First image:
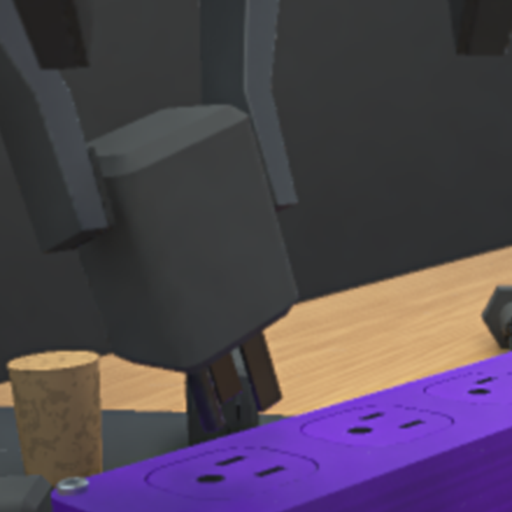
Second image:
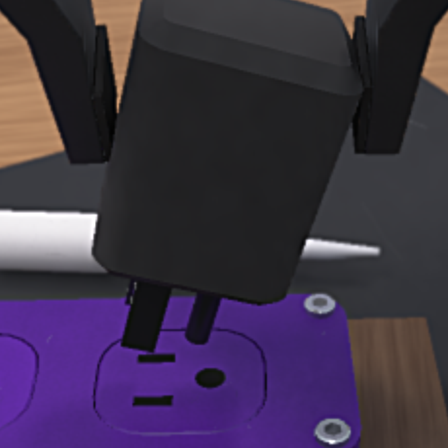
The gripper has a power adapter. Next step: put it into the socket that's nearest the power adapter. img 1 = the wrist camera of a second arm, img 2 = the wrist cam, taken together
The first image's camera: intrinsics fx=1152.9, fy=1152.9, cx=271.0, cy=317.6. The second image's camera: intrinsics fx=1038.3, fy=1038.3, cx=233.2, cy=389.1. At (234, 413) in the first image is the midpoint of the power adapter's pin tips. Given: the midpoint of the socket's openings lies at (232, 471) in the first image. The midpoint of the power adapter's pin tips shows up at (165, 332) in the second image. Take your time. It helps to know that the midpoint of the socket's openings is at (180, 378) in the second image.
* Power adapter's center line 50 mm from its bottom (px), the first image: (164, 192)
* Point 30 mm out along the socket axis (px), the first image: (222, 332)
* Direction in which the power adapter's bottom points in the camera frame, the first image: [0.26, 0.90, 0.36]
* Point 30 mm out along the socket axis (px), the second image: (170, 252)
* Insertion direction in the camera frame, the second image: [0.03, 0.74, 0.67]
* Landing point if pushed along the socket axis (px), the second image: (170, 380)
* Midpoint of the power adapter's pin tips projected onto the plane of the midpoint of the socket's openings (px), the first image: (237, 469)
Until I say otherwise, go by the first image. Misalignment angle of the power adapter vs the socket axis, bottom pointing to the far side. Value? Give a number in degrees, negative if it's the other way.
11
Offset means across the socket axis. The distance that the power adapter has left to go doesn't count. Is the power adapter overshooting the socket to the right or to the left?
right
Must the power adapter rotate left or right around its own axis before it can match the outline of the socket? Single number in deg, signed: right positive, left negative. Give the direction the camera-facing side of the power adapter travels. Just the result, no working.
-1
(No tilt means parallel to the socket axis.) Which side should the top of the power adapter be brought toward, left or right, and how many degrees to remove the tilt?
Right, 12°
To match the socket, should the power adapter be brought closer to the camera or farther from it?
Closer
